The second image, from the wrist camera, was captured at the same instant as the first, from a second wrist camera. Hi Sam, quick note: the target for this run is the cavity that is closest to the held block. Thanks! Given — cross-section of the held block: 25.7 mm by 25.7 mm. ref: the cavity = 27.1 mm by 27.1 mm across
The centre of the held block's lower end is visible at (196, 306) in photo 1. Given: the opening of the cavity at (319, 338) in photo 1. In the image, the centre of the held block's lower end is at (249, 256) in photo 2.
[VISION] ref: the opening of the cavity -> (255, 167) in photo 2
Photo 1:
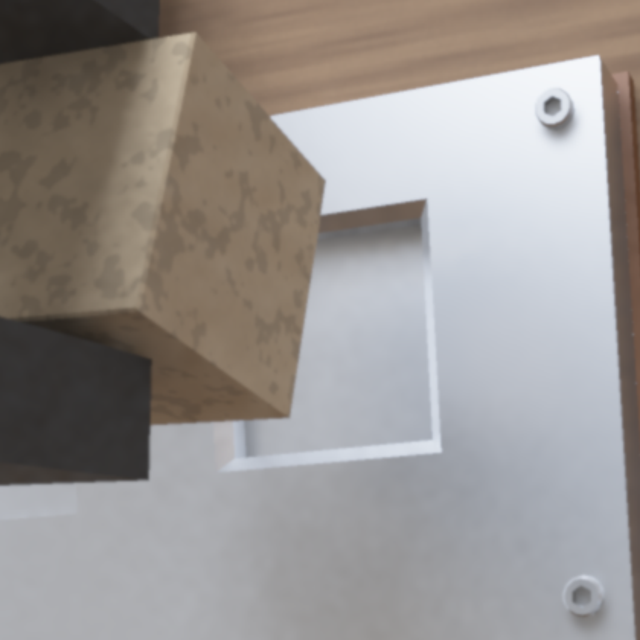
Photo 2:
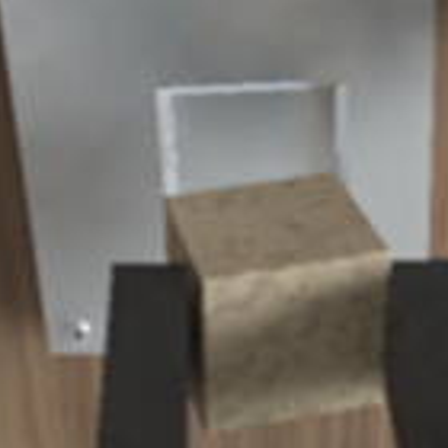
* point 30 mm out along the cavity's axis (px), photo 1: (162, 286)
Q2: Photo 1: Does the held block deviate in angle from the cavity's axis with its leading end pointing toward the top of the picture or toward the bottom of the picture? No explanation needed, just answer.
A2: down
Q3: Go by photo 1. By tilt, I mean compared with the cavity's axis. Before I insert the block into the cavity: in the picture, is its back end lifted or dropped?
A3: Lifted
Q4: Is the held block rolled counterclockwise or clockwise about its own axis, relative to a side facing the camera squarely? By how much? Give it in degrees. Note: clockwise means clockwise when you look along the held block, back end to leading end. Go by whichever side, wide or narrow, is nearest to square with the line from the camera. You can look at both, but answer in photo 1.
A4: counterclockwise, 35.7 degrees
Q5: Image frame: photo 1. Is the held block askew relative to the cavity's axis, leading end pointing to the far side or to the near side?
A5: near side
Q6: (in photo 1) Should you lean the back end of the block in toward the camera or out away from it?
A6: toward
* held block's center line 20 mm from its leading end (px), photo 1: (56, 198)
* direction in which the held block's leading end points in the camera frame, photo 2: [-0.23, -0.48, 0.85]
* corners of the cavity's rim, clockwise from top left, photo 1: (217, 243), (415, 214), (426, 439), (226, 457)
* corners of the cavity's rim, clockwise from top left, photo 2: (167, 98), (336, 90), (338, 233), (178, 239)
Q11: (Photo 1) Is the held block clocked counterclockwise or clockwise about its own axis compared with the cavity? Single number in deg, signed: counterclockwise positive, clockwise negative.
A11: -2.7
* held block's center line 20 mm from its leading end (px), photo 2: (290, 334)
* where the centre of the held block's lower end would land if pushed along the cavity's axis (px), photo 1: (323, 347)
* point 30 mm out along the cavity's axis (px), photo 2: (257, 271)
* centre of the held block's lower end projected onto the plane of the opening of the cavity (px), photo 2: (248, 170)
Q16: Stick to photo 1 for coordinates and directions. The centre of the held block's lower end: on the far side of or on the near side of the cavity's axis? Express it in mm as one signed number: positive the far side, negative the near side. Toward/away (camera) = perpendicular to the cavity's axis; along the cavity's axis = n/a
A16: -0.9
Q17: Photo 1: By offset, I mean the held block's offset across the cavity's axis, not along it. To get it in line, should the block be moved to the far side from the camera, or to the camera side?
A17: To the far side from the camera, 0.9 mm.
